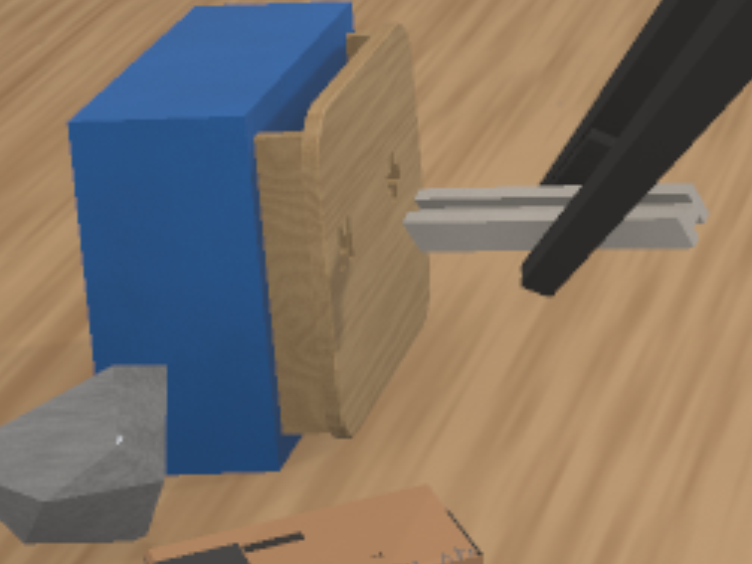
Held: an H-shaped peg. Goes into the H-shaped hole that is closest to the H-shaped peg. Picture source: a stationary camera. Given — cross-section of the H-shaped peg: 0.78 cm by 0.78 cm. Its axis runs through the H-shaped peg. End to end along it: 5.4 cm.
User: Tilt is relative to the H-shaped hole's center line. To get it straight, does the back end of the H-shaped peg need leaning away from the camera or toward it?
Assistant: Away from the camera

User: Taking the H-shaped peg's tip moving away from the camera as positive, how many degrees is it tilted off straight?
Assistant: 20°

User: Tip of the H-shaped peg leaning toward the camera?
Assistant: No

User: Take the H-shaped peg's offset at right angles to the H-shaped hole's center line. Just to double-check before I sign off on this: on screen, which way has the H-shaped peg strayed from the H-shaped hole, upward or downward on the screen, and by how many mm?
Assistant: Upward, 3.5 mm

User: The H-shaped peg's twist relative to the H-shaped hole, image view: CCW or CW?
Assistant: CCW

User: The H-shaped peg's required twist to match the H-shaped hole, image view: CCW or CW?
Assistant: CW
